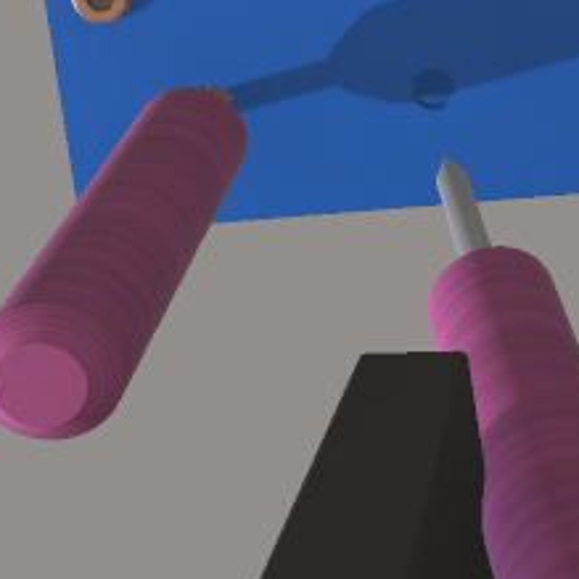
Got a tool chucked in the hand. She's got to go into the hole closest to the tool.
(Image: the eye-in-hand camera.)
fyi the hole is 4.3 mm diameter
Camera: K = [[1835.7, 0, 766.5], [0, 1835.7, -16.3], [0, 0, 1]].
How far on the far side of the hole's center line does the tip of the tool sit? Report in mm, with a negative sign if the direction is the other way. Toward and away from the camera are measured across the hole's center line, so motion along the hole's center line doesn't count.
2.4
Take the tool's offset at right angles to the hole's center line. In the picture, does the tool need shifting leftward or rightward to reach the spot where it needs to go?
It needs shifting leftward.
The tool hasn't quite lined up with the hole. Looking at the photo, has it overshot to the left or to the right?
It has overshot to the right.
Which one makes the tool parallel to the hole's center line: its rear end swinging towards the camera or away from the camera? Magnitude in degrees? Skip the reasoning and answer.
2 degrees towards
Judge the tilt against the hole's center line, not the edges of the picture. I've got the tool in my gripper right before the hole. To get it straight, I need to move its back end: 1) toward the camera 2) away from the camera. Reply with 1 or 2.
1
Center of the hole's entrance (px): [433, 89]
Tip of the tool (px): [445, 160]
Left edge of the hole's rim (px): [411, 84]
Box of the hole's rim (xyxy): [411, 68, 455, 109]
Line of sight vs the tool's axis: 25 degrees
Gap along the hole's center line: 12.0 mm
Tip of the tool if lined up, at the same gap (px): [422, 129]
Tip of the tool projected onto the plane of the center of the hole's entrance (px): [454, 118]
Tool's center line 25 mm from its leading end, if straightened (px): [422, 270]
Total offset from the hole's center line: 3.6 mm
